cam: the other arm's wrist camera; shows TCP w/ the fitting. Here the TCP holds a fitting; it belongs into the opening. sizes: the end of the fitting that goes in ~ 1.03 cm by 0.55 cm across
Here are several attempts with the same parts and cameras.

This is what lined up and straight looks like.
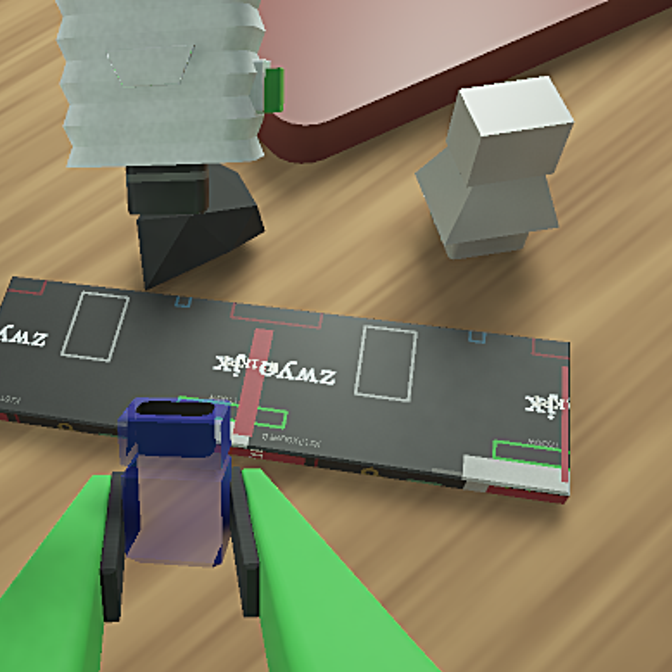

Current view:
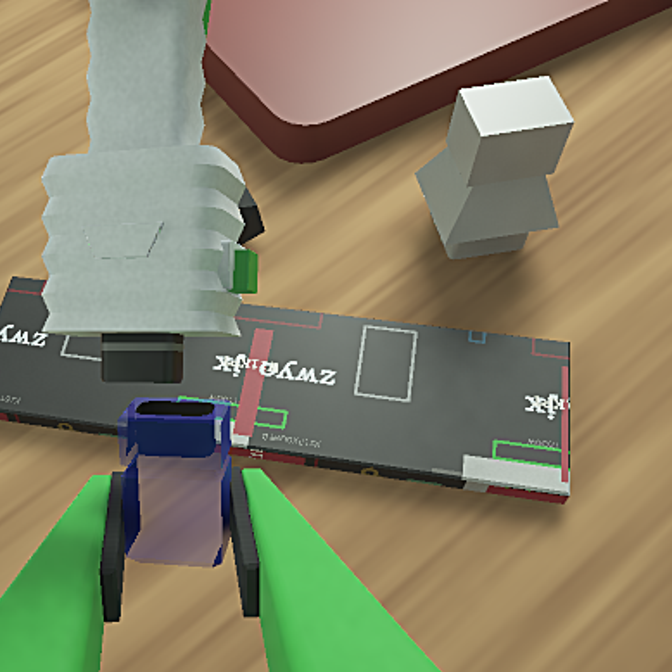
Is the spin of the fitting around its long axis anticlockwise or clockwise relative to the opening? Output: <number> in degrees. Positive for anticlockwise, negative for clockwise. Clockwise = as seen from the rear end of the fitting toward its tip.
-7.2
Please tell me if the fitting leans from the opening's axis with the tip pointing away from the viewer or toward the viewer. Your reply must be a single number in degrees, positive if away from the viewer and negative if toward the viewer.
-16.4
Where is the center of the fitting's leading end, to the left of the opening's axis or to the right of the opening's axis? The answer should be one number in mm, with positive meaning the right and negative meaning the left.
-4.5
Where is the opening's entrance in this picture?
(175, 408)
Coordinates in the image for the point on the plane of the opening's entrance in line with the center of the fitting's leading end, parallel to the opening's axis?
(144, 431)

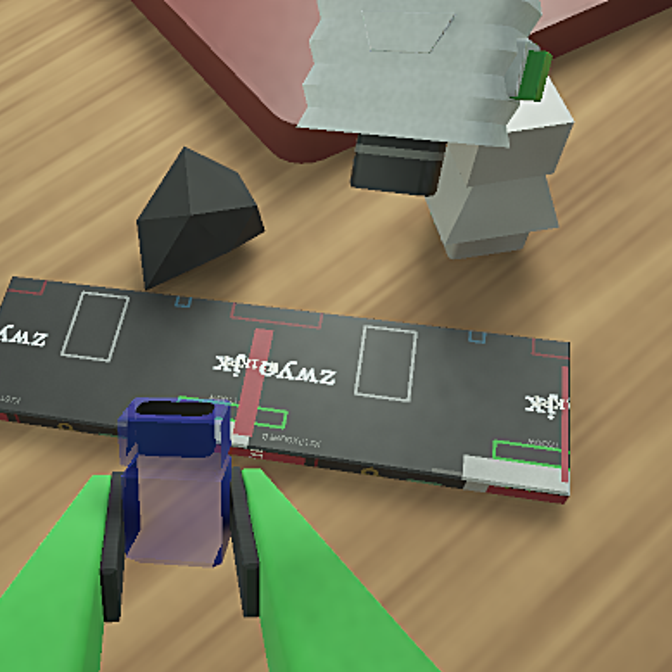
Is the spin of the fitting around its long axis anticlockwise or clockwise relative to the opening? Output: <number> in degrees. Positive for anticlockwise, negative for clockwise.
-17.6
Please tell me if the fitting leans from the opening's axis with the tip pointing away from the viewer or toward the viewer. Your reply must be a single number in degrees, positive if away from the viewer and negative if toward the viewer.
-1.3
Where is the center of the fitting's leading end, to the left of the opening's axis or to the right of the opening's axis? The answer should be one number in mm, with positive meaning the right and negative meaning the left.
+28.3
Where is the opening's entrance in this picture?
(175, 408)
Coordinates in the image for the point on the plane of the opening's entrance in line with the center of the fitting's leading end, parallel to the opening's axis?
(376, 408)

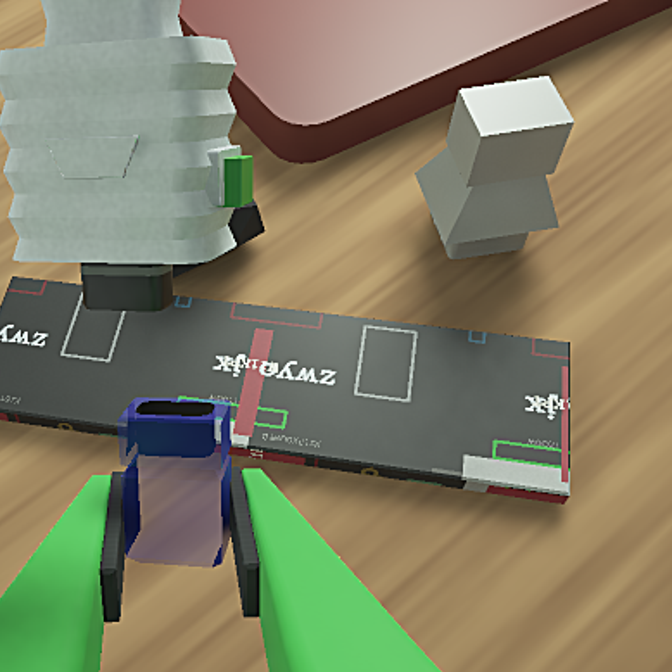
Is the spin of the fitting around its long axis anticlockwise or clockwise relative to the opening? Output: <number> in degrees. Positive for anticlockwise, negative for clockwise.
-7.7
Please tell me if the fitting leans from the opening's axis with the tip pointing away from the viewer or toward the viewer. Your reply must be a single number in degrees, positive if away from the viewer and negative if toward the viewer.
0.0
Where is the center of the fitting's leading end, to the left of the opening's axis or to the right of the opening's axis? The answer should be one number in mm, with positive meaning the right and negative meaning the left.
-5.5
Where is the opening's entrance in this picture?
(175, 408)
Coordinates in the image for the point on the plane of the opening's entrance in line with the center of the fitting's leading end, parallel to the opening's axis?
(136, 449)

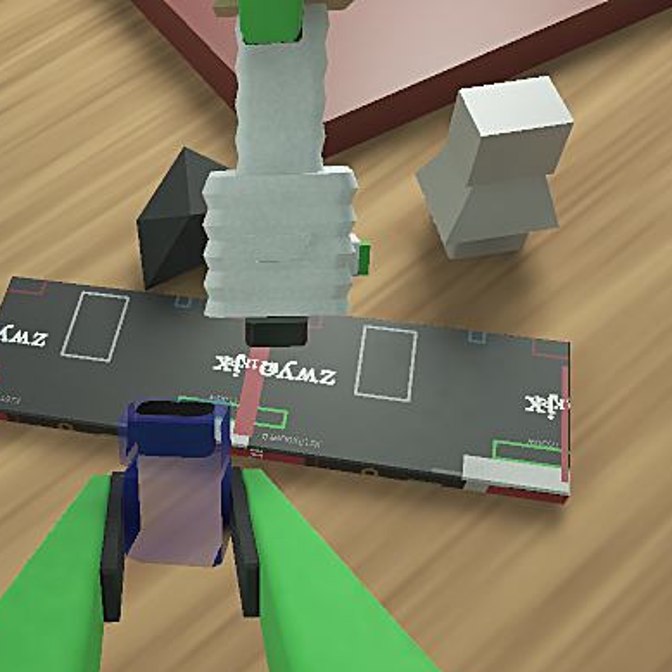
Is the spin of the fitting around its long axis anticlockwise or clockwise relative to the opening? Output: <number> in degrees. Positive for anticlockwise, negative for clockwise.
+6.6
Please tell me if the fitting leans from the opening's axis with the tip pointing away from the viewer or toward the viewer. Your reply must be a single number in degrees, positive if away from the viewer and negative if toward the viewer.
0.0
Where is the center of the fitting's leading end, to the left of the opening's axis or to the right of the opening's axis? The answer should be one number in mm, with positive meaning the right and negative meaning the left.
+15.8
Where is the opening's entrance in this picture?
(175, 408)
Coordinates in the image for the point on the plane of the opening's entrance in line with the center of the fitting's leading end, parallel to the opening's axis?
(275, 353)

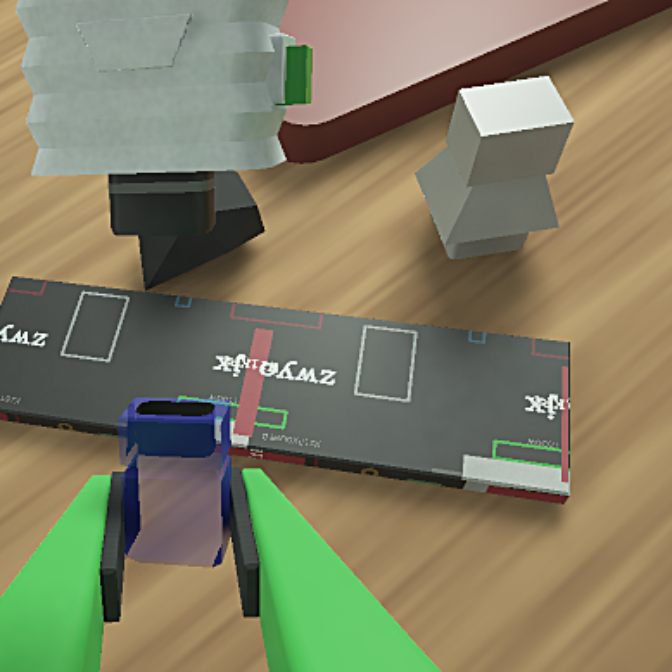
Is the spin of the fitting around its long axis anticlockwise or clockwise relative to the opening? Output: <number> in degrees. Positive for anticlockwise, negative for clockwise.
-2.8
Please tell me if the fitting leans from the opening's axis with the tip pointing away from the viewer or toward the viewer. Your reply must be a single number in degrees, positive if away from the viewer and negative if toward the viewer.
0.0
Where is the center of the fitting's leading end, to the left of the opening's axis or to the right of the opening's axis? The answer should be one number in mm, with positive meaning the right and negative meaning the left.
-0.7
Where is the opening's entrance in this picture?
(175, 408)
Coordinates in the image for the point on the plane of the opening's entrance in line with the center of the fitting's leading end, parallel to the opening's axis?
(172, 479)

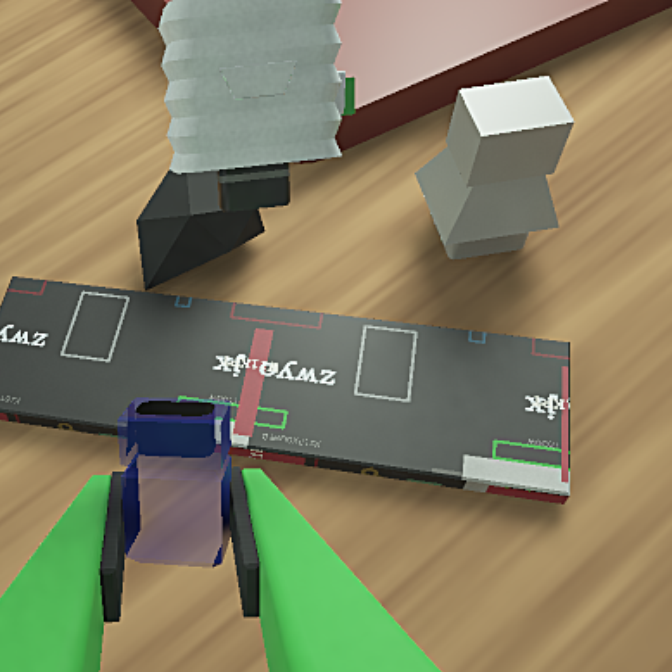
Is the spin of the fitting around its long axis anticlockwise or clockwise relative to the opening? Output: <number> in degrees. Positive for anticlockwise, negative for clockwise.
+16.9
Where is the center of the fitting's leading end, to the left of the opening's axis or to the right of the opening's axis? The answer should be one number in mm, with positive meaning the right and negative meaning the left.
+12.0
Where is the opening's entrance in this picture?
(175, 408)
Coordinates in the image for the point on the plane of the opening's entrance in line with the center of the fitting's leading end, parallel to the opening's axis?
(253, 369)

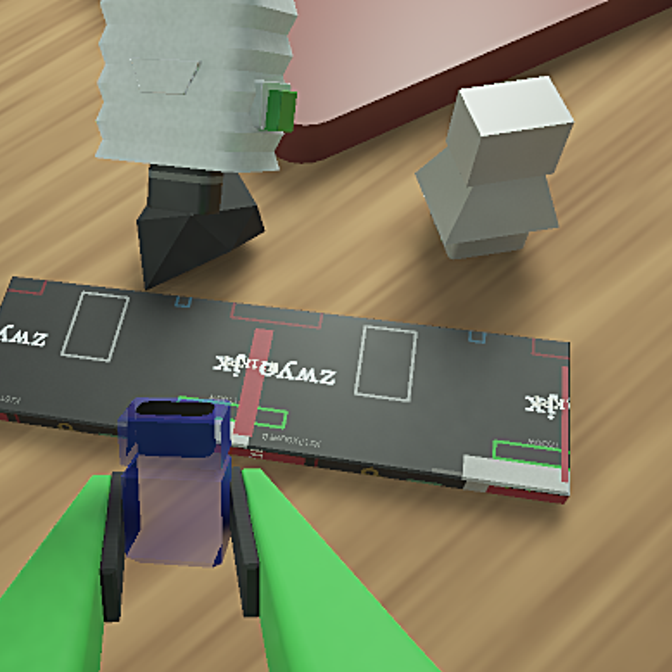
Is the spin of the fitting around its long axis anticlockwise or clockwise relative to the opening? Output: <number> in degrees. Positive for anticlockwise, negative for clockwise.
-19.7
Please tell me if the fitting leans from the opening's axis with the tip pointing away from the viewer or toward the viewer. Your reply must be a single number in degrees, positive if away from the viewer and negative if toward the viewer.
+0.3
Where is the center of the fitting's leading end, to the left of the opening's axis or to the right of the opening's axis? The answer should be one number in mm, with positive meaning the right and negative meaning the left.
+2.0
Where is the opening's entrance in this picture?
(175, 408)
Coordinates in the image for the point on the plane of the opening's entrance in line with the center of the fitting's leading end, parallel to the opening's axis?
(187, 383)
